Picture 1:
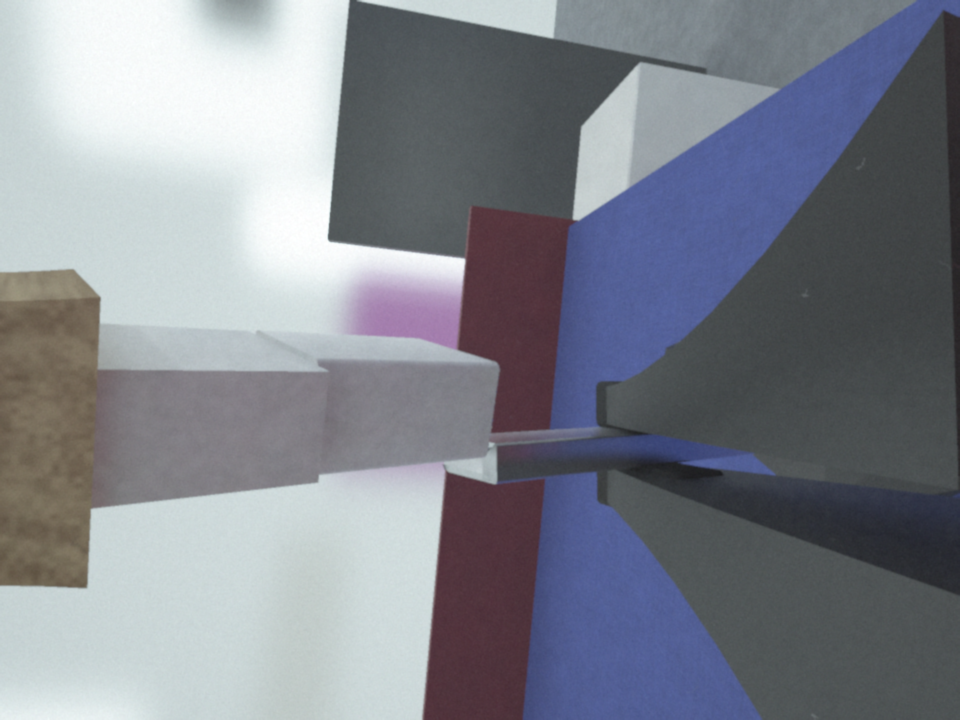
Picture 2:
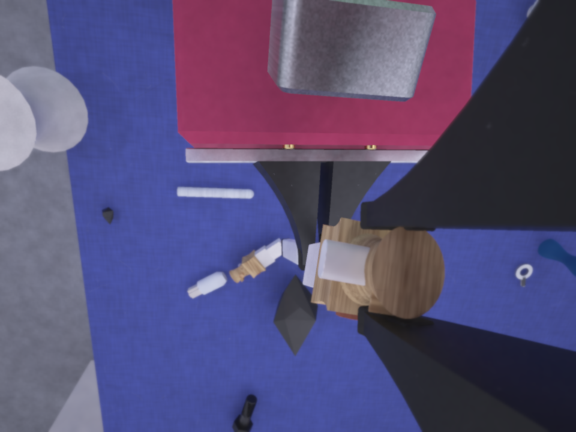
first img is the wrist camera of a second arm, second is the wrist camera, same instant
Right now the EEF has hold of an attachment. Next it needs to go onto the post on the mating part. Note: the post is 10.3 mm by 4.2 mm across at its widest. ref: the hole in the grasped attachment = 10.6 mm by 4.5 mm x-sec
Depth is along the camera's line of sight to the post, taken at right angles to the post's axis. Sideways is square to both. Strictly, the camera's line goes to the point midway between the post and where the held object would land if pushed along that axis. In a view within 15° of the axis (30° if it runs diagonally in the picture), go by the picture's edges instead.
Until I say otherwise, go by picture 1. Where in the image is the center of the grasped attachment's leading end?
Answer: (449, 393)
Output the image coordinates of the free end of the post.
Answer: (462, 459)
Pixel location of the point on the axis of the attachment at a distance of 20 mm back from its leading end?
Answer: (262, 396)
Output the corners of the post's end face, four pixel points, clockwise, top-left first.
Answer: (441, 440), (485, 448), (485, 480), (441, 469)
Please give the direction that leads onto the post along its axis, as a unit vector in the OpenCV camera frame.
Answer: [0.84, 0.02, 0.54]
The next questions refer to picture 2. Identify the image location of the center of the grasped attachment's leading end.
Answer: (317, 266)
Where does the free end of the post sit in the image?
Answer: (334, 265)
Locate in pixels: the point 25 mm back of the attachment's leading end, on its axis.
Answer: (337, 267)
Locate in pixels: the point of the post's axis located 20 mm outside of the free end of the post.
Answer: (351, 271)
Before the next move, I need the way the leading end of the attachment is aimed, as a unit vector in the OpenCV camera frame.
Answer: [-0.17, 0.13, 0.98]
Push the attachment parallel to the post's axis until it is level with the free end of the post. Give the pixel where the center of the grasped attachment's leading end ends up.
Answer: (316, 265)
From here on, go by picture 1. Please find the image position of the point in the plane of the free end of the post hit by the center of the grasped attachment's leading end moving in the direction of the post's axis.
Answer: (463, 393)
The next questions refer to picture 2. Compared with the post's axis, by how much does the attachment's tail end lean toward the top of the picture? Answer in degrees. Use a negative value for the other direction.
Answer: 5.2
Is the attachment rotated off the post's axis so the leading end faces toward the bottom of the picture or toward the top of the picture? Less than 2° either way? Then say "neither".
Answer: Down
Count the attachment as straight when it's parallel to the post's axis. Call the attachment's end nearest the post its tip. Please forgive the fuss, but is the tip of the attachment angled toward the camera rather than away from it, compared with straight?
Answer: No
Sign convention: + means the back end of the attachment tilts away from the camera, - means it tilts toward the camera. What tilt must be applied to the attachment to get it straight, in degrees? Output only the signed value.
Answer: +2.3
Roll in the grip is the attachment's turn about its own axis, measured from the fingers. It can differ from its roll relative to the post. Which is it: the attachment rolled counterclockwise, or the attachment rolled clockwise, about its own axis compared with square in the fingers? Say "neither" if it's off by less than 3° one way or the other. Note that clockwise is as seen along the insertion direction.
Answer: Clockwise
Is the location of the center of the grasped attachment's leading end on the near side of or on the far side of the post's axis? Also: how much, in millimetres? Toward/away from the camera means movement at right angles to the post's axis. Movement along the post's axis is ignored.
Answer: 7 mm to the near side
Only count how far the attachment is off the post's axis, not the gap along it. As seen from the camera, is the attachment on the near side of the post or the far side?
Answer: near
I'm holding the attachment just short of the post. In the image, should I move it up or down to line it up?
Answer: up
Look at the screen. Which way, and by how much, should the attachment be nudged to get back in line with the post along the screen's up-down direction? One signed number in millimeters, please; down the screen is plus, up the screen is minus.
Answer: -3 mm
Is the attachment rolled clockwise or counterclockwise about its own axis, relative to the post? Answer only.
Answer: Clockwise
